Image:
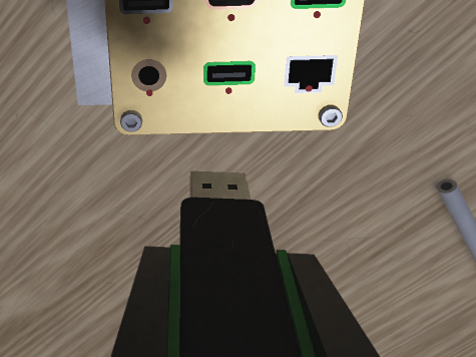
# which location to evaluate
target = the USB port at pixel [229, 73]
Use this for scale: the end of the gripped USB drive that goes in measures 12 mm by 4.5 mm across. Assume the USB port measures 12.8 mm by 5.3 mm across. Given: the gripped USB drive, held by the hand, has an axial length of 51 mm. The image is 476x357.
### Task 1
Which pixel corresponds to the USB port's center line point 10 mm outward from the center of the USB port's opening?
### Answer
(234, 87)
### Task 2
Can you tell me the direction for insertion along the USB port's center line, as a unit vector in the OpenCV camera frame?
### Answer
[0.02, -0.42, 0.91]
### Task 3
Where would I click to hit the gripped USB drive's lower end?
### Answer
(217, 180)
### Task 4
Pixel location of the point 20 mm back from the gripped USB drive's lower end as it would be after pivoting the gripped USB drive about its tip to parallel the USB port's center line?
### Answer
(229, 244)
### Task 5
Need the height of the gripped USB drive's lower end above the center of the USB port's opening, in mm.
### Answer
41.0
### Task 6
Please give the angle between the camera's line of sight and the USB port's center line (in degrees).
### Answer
24
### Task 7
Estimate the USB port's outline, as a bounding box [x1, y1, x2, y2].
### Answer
[207, 64, 251, 82]
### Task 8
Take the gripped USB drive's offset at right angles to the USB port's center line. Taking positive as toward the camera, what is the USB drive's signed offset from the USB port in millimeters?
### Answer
-5.7 mm
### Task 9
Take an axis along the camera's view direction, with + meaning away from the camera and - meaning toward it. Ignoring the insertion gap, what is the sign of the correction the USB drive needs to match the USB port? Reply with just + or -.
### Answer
-
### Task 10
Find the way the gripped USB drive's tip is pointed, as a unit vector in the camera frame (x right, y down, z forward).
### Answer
[0.07, -0.40, 0.91]
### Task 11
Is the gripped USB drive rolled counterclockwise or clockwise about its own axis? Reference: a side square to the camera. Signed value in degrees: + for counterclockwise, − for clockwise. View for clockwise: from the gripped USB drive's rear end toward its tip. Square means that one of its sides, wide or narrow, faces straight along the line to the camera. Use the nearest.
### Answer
-8
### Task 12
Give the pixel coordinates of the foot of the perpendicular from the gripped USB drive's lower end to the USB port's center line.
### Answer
(255, 148)
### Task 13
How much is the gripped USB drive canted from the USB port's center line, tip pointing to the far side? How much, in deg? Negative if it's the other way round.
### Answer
+2
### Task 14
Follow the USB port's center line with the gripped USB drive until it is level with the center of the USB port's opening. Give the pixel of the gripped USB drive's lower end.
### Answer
(201, 98)
